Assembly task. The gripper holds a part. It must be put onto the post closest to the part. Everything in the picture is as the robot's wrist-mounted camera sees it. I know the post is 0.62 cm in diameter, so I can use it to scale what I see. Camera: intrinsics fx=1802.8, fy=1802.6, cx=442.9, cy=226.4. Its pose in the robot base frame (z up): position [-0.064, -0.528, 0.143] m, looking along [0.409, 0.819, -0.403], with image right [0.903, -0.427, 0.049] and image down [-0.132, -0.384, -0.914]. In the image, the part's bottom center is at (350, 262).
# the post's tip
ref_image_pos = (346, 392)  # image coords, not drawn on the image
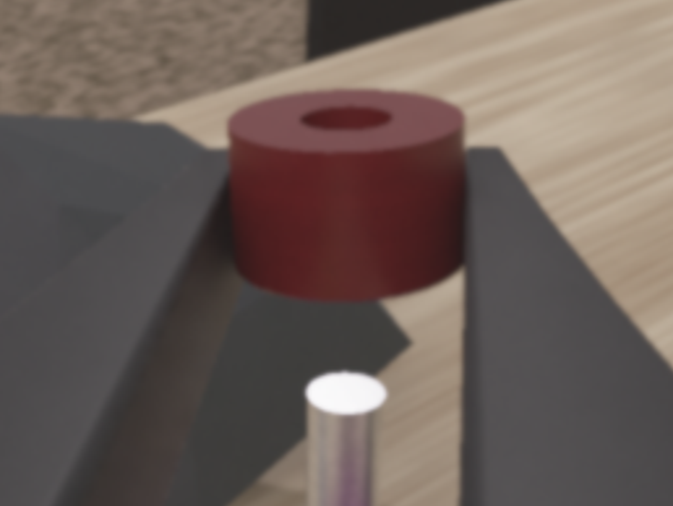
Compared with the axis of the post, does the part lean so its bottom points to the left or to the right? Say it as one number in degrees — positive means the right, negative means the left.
3
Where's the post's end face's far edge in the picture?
(347, 374)
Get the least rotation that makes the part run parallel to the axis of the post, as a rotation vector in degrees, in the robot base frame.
[6, 1, 0]
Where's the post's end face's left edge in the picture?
(308, 391)
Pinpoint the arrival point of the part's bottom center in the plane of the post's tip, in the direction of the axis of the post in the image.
(346, 401)
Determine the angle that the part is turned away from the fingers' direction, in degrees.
90°
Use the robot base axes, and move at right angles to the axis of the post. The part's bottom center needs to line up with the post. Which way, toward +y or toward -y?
+y
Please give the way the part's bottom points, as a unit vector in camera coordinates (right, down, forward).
[0.01, 0.95, 0.32]
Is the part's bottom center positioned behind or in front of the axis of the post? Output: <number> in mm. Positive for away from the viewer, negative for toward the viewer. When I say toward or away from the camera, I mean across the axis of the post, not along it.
-1.4
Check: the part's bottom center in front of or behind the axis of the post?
in front
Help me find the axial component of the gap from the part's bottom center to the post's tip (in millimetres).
12.6 mm
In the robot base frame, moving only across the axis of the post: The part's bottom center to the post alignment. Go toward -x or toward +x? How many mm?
+x, 0.6 mm
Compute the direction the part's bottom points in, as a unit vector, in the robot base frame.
[0.02, -0.10, -0.99]
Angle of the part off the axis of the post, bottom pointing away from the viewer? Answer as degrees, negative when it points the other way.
-5
